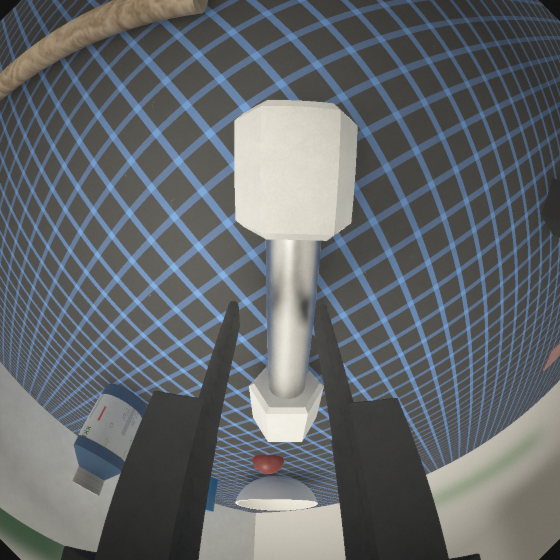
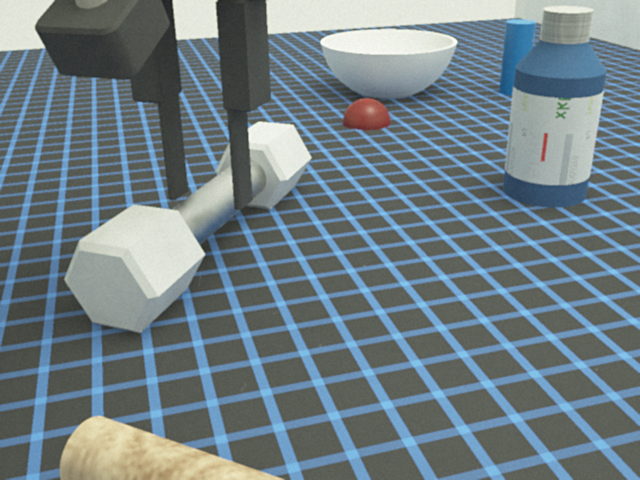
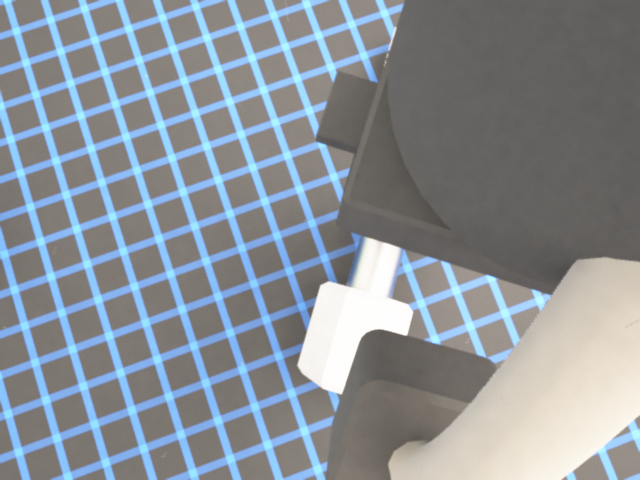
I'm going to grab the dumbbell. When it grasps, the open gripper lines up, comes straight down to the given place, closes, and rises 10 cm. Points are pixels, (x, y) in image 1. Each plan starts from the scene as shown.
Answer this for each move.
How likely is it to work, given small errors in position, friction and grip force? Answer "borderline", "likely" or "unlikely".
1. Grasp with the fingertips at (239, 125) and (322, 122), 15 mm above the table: unlikely
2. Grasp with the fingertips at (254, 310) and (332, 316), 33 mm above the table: unlikely
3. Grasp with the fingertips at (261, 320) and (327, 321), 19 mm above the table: likely
